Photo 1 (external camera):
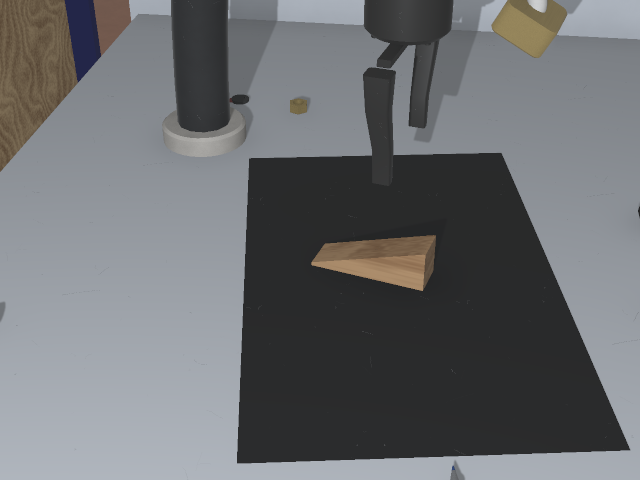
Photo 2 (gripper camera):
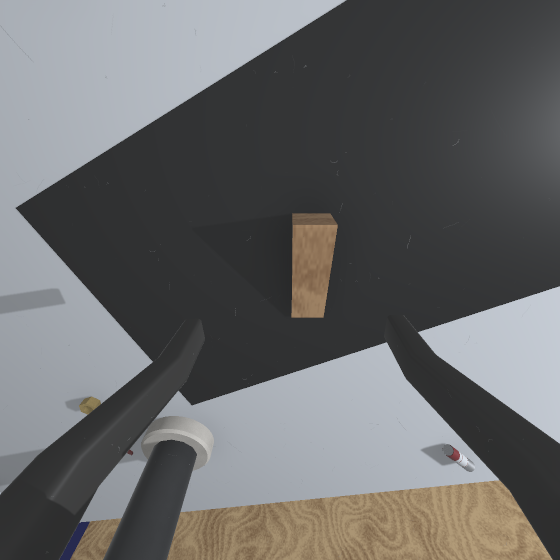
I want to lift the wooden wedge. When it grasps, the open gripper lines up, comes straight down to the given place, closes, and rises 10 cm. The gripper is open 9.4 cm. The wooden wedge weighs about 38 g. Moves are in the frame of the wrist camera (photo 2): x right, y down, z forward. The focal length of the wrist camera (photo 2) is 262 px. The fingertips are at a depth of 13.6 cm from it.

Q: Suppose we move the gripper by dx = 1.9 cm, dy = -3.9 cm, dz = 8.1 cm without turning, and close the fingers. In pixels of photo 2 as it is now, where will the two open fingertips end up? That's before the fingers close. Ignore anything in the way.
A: [254, 265] and [369, 261]

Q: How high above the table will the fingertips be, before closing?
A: 1.9 cm

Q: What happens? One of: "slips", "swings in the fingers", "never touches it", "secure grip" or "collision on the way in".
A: secure grip

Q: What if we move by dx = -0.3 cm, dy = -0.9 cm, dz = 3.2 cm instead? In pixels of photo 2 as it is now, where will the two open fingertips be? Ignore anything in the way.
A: [212, 307] and [359, 304]

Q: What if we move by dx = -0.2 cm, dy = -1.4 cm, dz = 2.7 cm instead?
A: [213, 299] and [364, 296]
